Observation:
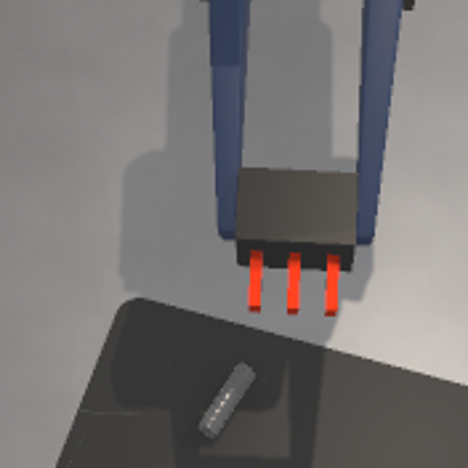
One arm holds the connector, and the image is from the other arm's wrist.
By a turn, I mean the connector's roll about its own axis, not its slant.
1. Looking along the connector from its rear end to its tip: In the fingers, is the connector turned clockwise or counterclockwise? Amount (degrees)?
Counterclockwise, 1 degree
